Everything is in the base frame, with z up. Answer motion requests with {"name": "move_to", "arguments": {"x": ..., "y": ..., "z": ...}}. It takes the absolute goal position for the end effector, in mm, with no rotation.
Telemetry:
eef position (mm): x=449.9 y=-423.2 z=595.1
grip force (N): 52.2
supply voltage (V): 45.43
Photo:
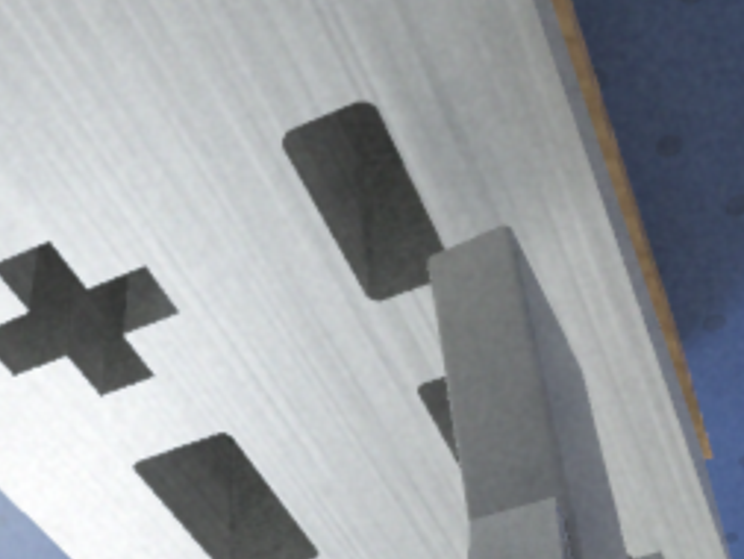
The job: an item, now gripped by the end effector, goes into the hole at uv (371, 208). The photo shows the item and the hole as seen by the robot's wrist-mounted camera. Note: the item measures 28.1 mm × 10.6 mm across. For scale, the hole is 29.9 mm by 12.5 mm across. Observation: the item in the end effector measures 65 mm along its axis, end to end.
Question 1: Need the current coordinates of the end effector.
x=449.9 y=-423.2 z=595.1
